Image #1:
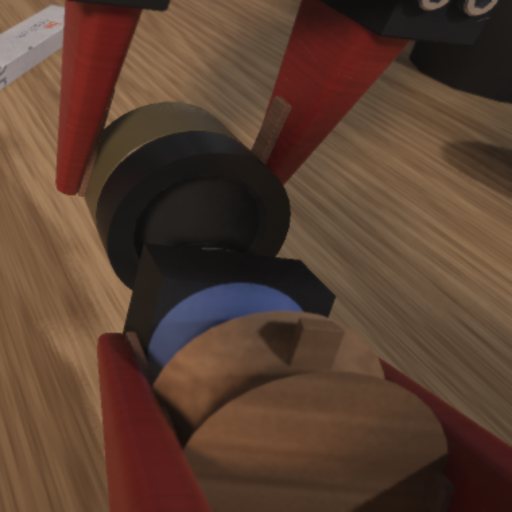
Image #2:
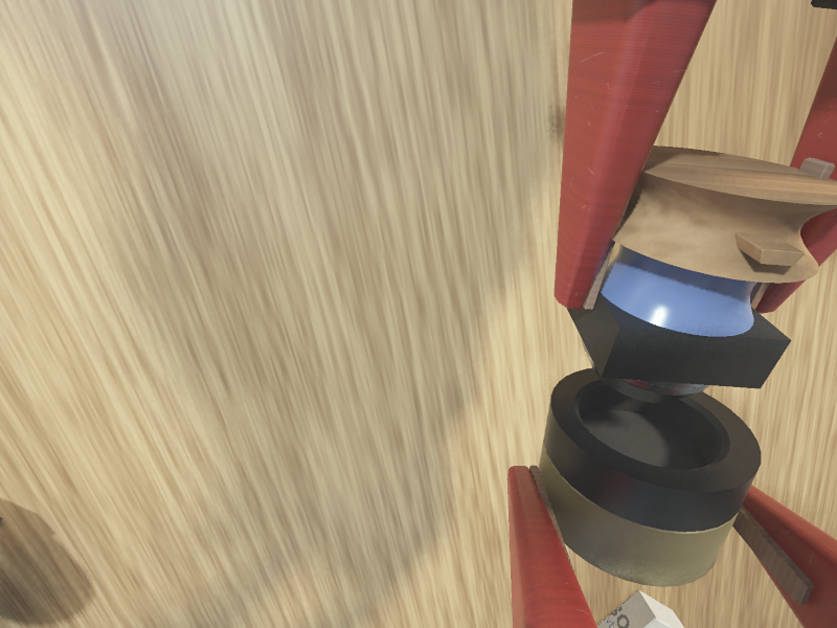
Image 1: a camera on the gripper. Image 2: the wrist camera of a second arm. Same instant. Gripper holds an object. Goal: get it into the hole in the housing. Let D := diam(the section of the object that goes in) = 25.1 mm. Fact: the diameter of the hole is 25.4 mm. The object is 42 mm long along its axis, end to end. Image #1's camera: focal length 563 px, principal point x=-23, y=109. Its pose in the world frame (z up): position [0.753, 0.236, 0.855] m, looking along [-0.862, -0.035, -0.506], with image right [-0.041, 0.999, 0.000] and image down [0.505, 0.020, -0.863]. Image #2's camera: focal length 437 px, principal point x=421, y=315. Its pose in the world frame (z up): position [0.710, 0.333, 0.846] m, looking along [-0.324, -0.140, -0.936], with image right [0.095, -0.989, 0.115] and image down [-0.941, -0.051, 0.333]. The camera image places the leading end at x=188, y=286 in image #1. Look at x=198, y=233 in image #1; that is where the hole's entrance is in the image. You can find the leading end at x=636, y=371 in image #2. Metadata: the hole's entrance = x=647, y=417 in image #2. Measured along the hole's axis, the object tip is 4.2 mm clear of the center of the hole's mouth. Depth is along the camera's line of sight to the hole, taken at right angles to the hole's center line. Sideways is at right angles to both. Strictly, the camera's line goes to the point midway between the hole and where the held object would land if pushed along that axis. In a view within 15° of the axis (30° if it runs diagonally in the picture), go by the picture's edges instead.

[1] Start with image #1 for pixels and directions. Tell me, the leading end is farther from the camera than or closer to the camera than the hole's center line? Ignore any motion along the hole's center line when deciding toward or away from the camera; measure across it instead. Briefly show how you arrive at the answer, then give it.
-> Image #1: leading end at x=188, y=286, hole at x=198, y=233
Image #2: leading end at x=636, y=371, hole at x=647, y=417
Let g be the gap along the axis, d the offset away from image #1's camera, and s the offset to the right in image #1
s ≈ -6.9 mm
In image #1 it looks 7.6 mm out along the axis: 0.69 g + 0.73 d + 0.03 s = 7.6
In image #2 it looks -4.3 mm across the axis (right is positive): -0.95 d - 0.3 s = -4.3
Solving: g = 4.2 mm, d = 6.7 mm
=> Farther
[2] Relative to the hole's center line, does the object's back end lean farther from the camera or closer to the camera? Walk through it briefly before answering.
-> Leading end at x=188, y=286
30 mm back along its center line: x=262, y=407
If it were straight, that would be at x=267, y=426
The difference has a component of 16.8 px closer to the camera
At about 4.39 px/mm, that's 16.8 / 4.39 = 3.8 mm
Its back end leans asin(3.8 / 30) = 7° that way, so its leading end points farther from the camera
=> Closer
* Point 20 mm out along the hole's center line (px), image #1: x=247, y=307
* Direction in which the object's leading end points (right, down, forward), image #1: [0.00, -0.30, 0.95]
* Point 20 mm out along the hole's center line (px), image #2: x=674, y=325
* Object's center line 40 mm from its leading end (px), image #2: x=719, y=180
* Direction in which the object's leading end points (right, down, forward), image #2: [-0.08, 0.84, 0.53]
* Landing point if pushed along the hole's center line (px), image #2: x=631, y=388
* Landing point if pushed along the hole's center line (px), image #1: x=180, y=271
